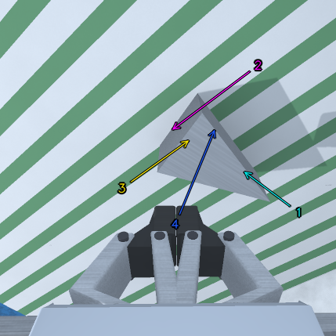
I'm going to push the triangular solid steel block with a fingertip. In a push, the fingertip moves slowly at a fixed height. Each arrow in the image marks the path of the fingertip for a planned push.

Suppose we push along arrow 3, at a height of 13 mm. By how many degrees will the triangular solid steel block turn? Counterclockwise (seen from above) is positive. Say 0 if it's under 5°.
-45
